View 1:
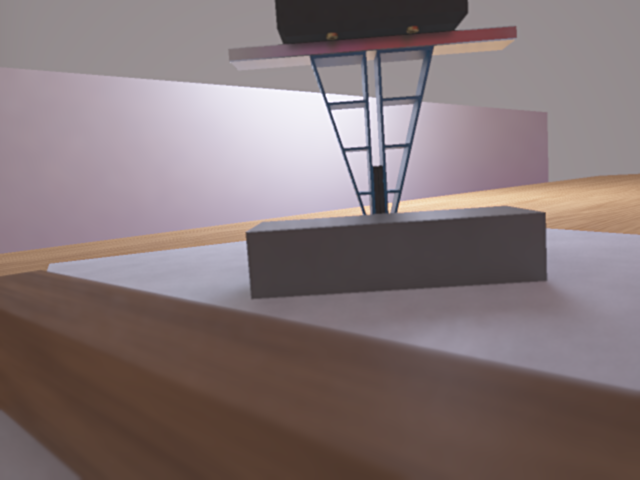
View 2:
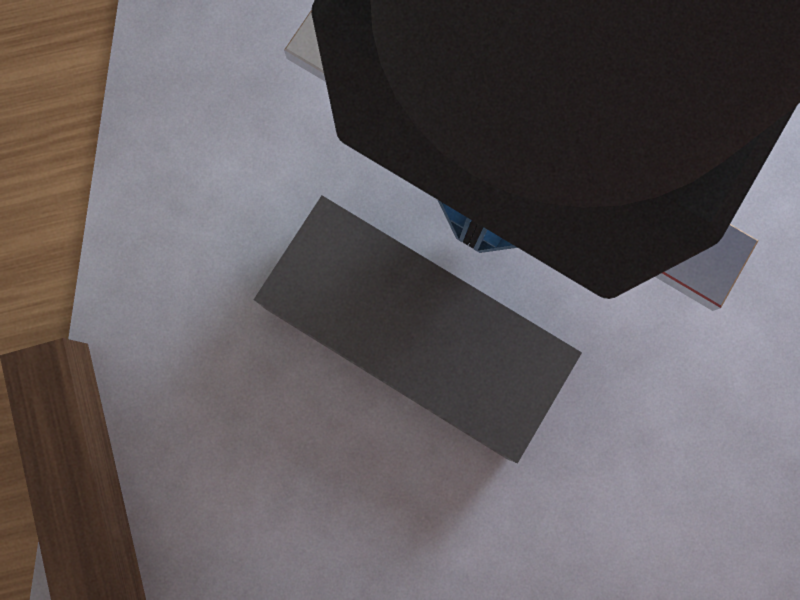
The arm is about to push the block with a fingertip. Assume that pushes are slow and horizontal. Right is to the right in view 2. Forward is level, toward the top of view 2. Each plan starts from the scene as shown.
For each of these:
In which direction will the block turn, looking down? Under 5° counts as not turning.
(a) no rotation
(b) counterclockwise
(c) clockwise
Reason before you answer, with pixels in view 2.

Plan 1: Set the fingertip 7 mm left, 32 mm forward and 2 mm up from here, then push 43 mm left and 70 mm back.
Center of mass: [416, 329]
Path: [459, 142] to [340, 331]
Looking along the push, its line passes 22 mm right of the center of mass.
Pushing on the right turns it counterclockwise.
Answer: b

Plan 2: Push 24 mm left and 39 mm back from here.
Center of mass: [416, 329]
Path: [479, 227] to [412, 335]
The line of the push goes through the center of mass.
That leaves almost no lever to turn it.
Answer: a

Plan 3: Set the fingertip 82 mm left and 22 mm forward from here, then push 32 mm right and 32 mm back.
Center of mass: [416, 329]
Path: [255, 167] to [342, 252]
Looking along the push, its line passes 1 mm left of the center of mass.
That leaves almost no lever to turn it.
Answer: a
